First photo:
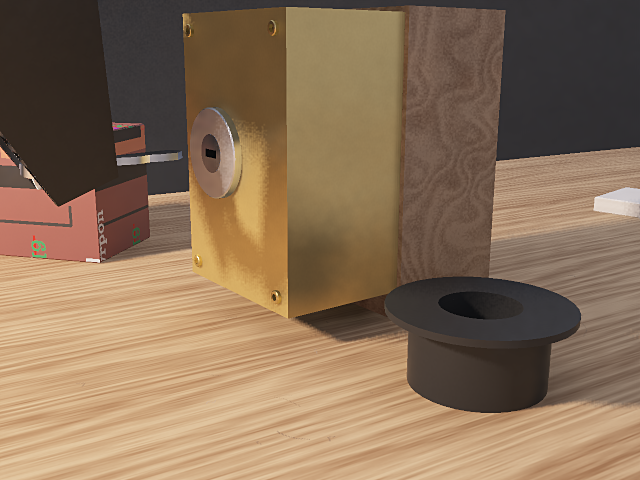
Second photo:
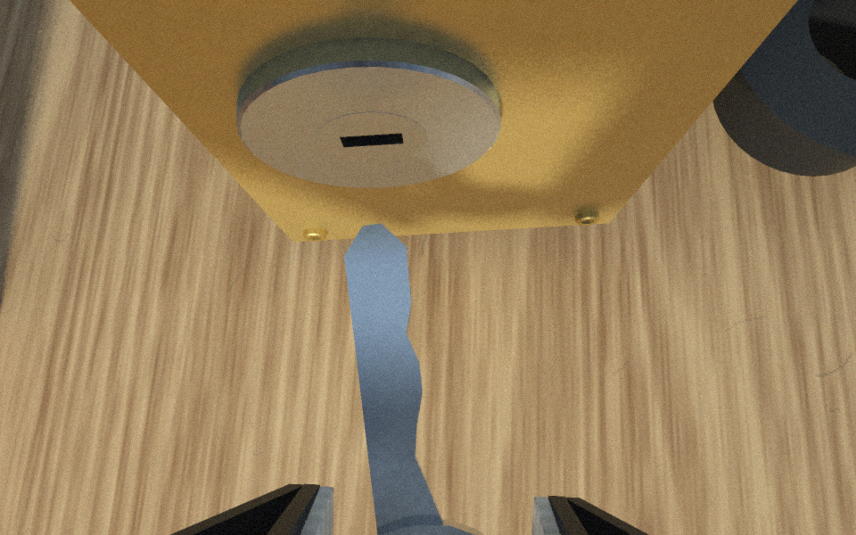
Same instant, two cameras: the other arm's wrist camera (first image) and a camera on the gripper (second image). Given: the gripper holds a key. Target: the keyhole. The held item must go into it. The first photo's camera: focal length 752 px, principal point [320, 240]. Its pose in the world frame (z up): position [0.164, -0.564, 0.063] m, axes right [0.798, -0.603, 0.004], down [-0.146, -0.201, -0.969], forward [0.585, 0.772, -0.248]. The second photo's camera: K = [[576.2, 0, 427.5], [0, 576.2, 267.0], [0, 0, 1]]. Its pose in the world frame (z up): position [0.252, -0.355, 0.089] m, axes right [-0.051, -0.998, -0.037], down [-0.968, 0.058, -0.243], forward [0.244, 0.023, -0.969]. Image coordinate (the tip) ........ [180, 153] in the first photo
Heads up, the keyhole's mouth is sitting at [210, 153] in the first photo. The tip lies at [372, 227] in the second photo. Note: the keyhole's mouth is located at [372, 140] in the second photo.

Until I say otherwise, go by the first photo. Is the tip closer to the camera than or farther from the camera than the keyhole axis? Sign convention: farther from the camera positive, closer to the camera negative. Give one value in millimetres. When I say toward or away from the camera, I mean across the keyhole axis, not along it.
0.0

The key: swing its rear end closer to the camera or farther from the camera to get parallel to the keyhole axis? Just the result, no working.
Farther

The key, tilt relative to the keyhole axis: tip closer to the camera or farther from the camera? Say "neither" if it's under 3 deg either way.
Farther

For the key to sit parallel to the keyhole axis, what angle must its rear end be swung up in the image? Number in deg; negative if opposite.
1

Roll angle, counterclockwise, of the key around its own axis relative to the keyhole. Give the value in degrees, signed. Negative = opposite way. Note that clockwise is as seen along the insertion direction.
-1
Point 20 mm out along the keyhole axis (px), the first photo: [153, 158]
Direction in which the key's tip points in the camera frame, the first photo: [0.73, -0.17, 0.66]
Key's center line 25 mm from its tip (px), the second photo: [405, 467]
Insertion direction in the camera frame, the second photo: [-0.05, -0.97, 0.24]
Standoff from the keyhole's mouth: 10.8 mm
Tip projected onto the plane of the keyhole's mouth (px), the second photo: [370, 137]
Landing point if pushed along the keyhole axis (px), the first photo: [210, 151]
